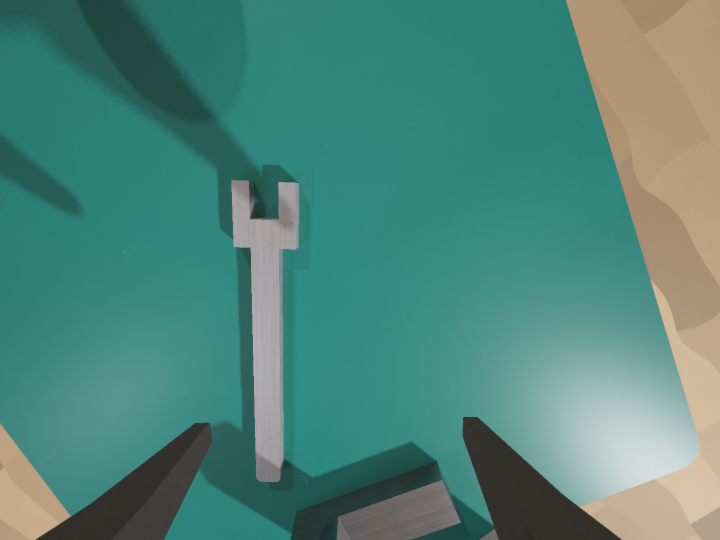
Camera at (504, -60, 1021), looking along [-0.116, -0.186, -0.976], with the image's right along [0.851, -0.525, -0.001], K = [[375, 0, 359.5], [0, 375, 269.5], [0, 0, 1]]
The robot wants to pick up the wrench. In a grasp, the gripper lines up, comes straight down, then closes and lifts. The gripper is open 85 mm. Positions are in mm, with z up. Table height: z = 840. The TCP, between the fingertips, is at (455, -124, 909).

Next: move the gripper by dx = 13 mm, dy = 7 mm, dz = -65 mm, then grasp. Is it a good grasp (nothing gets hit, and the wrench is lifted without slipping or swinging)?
No.

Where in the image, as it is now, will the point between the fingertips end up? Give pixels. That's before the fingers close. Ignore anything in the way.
(359, 324)
